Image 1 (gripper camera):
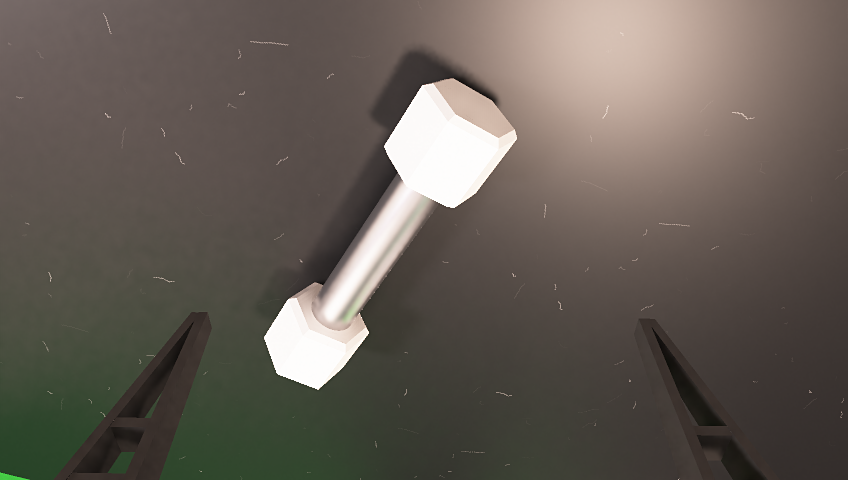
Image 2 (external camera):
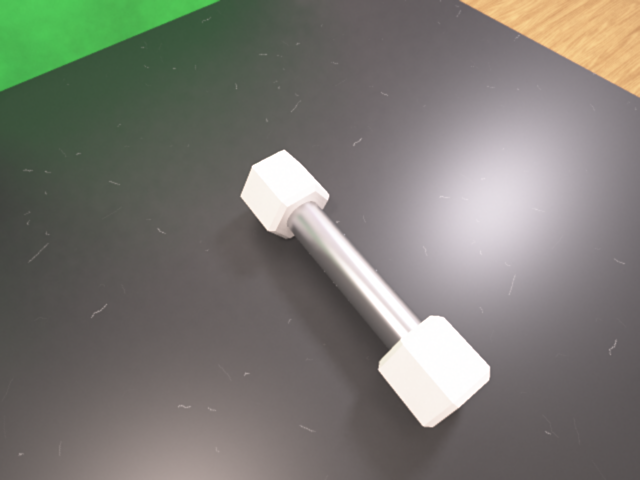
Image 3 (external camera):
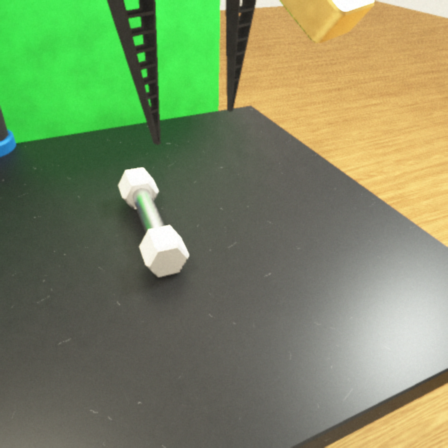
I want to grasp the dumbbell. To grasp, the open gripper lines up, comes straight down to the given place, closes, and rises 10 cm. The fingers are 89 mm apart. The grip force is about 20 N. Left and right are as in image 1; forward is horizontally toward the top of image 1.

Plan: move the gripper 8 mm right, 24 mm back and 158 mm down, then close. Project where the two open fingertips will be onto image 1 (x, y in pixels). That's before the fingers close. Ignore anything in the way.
(341, 101) and (550, 104)

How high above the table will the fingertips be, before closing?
19 mm

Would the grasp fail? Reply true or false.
true
